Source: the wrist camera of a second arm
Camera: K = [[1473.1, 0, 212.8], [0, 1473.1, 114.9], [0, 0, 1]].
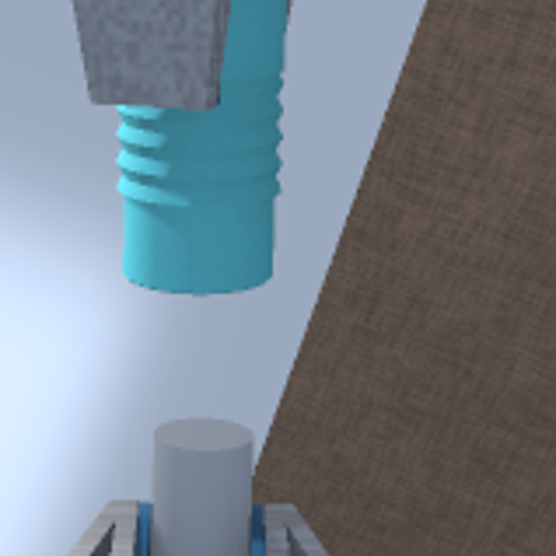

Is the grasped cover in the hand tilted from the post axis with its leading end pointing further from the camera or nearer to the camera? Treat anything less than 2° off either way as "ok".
further

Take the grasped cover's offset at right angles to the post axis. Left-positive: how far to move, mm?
-1.3 mm

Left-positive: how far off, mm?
1.3 mm

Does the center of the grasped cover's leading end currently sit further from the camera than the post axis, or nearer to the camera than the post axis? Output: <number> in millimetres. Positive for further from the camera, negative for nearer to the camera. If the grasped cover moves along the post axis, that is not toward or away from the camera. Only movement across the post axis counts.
0.8

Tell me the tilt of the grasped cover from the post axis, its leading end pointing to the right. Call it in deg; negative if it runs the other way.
0.8

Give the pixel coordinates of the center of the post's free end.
(203, 433)

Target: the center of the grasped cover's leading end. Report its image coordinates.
(198, 274)

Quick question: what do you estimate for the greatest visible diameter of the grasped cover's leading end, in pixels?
149 px

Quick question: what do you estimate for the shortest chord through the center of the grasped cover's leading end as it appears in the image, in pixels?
40 px

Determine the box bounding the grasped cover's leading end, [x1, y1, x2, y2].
[123, 254, 272, 295]

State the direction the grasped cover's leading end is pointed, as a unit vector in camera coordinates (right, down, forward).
[-0.02, 0.99, 0.16]

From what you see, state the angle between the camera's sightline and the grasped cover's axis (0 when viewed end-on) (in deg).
74.4°

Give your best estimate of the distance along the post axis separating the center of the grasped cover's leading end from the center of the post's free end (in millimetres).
20.3 mm

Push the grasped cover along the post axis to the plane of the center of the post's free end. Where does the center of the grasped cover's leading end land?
(193, 431)

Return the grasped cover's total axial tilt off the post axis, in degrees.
3.4°
